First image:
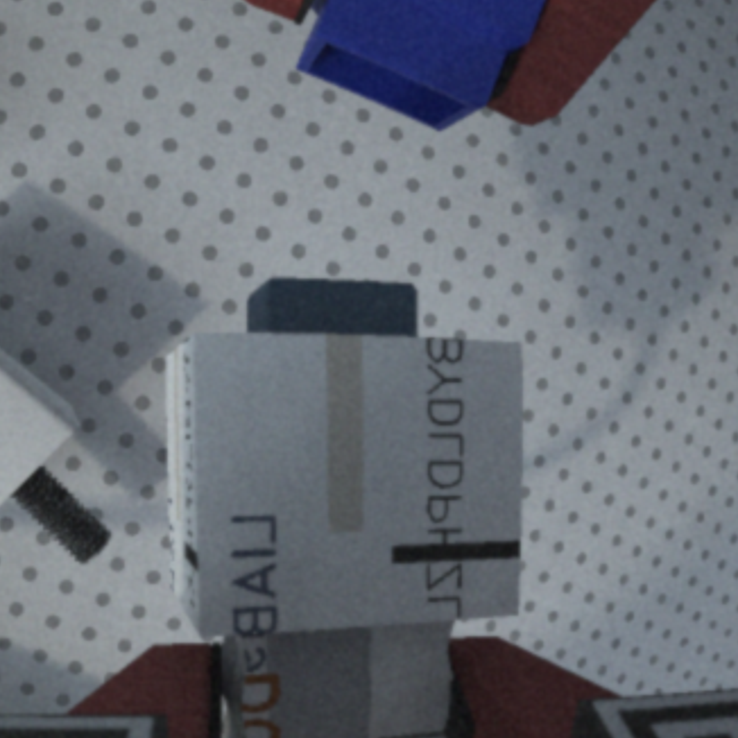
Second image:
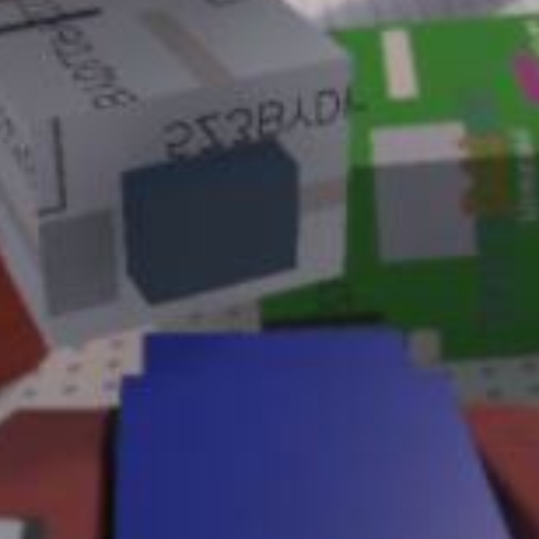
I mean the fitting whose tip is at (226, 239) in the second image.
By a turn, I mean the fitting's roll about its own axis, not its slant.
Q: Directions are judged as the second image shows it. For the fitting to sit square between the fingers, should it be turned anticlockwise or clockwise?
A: clockwise
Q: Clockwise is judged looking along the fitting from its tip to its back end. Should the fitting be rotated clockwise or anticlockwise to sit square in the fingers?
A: clockwise
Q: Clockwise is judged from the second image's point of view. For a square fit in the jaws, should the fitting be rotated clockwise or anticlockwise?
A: clockwise
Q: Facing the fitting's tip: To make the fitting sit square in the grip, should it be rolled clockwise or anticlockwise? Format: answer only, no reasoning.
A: clockwise
